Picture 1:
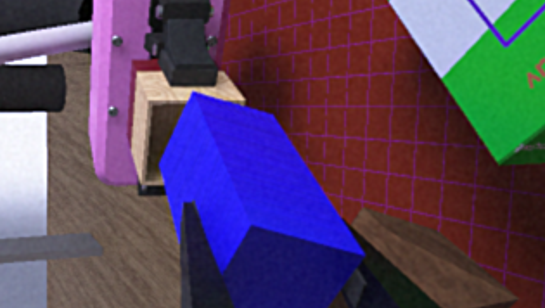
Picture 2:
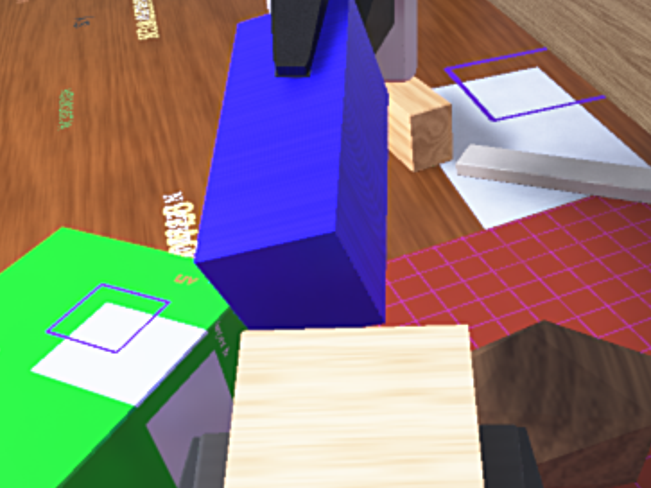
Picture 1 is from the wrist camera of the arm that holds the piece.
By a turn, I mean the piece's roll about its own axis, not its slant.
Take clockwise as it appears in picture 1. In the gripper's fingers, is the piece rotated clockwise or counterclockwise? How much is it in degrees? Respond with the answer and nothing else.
17 deg clockwise

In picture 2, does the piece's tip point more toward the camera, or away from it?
Toward
